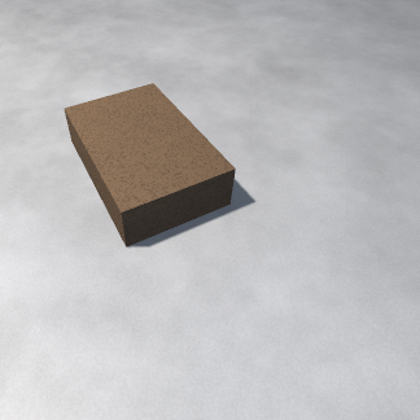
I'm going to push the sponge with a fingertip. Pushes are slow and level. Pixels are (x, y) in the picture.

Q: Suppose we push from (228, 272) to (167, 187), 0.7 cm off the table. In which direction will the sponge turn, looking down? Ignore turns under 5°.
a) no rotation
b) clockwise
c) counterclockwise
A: a
